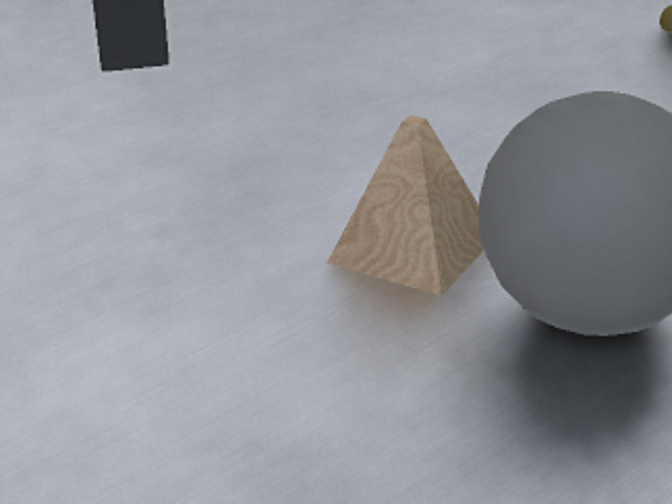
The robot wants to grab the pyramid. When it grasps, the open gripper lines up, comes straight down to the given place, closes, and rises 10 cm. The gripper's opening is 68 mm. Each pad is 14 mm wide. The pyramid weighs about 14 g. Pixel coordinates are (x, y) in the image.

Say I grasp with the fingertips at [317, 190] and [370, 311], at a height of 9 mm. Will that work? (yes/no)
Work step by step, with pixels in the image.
Way in: clear.
The fingers overlap it by 9 mm from their tips.
They meet a corner or a slope.
That's too steep for friction to hold.
Answer: no
